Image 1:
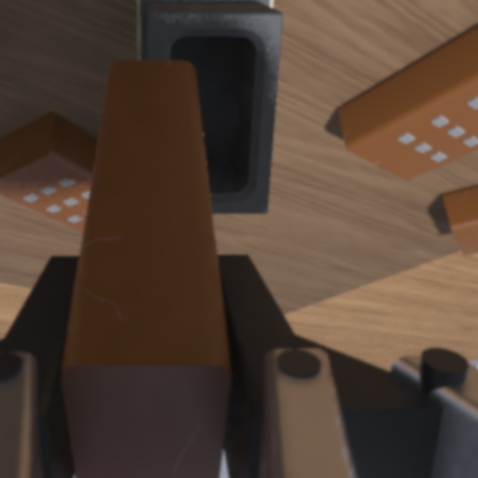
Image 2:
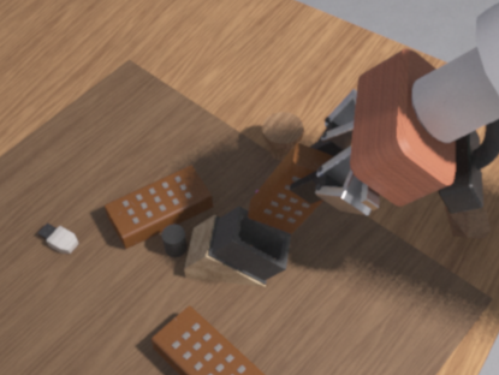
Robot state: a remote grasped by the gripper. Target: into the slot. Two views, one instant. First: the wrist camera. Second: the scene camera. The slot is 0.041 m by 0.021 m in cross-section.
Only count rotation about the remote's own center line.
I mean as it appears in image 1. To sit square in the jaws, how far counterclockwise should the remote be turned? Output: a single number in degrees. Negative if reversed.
0
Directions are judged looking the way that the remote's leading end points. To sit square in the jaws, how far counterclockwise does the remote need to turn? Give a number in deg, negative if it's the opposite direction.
0
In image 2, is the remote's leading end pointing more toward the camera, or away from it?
away
